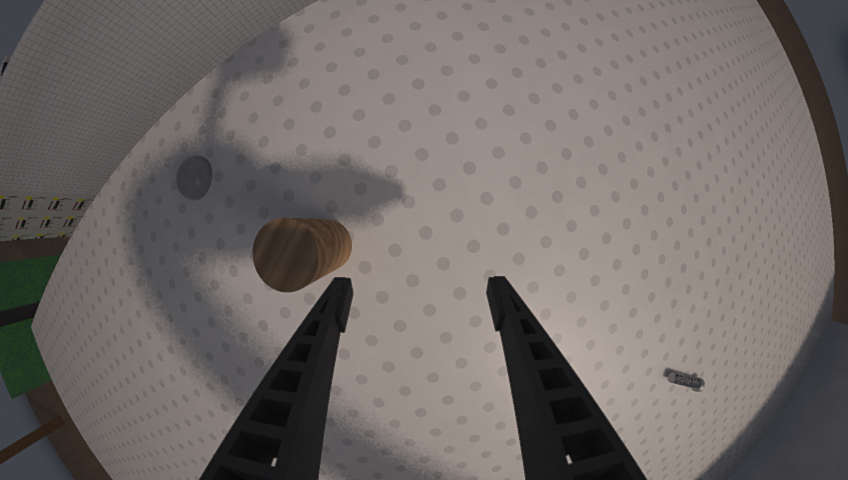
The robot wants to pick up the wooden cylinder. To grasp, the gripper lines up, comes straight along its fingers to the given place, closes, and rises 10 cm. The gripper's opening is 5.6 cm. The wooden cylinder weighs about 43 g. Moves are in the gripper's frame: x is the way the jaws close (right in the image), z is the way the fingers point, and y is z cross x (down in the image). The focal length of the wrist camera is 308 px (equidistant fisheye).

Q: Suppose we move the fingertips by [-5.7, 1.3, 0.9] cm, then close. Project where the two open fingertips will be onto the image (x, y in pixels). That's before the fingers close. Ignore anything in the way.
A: [252, 289] and [357, 293]

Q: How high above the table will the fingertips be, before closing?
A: 6.9 cm

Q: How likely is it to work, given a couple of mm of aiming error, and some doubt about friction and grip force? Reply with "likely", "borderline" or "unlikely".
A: unlikely

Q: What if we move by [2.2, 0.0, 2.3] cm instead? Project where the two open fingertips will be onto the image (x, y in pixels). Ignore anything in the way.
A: [406, 253] and [521, 252]

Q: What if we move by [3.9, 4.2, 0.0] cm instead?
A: [441, 346] and [545, 340]

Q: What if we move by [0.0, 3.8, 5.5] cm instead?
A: [375, 272] and [464, 272]

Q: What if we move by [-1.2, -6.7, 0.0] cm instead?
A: [295, 125] and [471, 119]

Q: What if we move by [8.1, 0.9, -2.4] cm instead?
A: [554, 338] and [655, 323]

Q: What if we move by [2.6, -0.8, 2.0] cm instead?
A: [414, 241] and [534, 240]

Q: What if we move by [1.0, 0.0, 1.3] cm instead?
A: [379, 266] and [503, 265]

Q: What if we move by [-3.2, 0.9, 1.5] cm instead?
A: [297, 278] and [411, 279]
